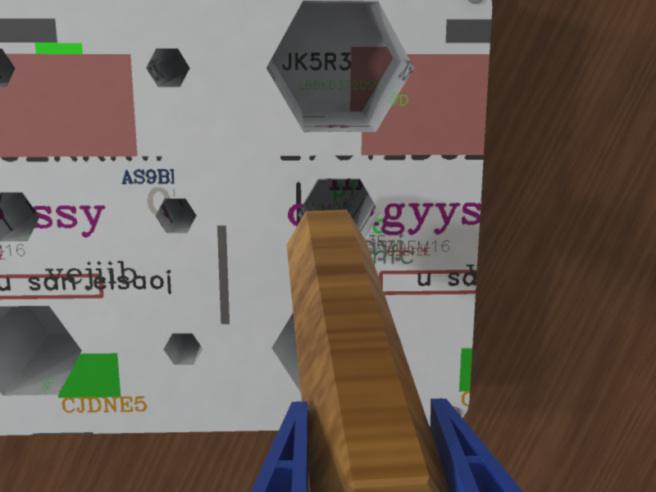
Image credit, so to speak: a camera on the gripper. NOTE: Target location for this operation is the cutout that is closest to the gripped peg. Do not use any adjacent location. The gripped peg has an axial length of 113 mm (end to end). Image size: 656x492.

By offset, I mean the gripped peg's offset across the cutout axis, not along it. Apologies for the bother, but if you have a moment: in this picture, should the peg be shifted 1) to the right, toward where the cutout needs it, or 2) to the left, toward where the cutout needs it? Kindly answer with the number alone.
1
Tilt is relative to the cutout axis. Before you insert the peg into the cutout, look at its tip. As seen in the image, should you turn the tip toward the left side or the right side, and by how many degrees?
The right side, 3 degrees
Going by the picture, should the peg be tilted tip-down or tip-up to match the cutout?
tip-down
